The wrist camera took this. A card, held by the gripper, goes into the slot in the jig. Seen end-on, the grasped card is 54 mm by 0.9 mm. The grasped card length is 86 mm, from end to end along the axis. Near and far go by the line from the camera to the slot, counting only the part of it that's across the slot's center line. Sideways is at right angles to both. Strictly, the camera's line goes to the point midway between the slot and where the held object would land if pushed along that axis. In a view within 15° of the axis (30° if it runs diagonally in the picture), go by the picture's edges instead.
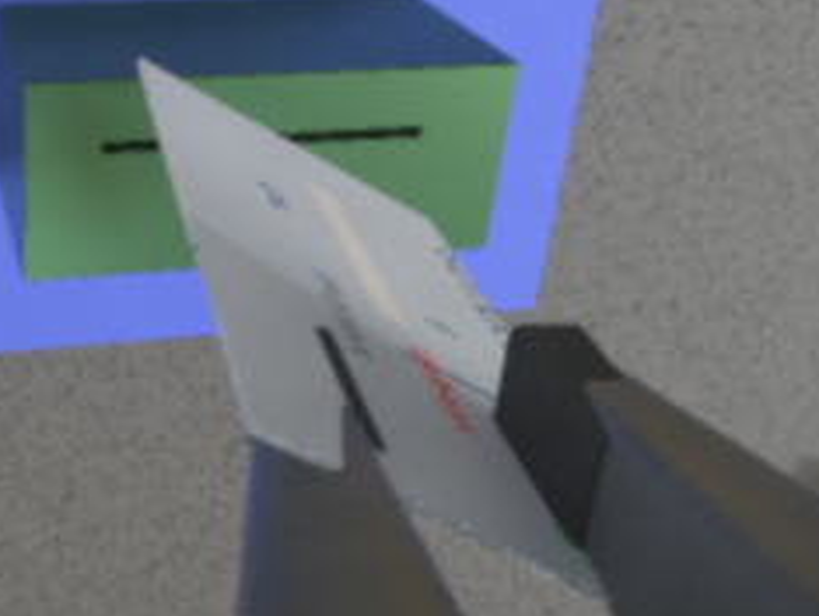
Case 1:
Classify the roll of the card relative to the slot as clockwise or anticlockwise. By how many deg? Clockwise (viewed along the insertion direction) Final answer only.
Clockwise, 30°

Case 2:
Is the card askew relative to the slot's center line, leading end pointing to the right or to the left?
Right

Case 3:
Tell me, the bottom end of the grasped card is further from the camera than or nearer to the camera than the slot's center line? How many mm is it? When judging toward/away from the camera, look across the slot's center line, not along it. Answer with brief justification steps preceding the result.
Leading end at (287, 143), slot at (265, 139)
Gap along the axis ≈ 14.4 mm
Pushed straight in, it lands at (257, 107)
Its miss has a component of 30.3 px nearer to the camera
Scale that way ≈ 5.32 px/mm
Offset = 30.3 / 5.32 = 5.7 mm
=> Nearer, 5.7 mm

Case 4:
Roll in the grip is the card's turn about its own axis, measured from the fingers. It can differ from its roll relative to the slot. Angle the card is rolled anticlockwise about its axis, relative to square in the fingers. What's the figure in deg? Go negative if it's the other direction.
-30

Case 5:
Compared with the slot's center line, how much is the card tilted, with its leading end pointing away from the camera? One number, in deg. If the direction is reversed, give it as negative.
5

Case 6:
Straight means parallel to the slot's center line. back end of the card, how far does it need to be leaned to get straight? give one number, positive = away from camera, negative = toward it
+5°
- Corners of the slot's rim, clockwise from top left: (103, 141), (421, 125), (419, 137), (102, 154)
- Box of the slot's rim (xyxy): [102, 125, 421, 154]
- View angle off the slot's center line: 31°
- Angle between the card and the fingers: 0°
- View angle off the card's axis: 27°
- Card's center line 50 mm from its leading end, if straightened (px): (437, 323)
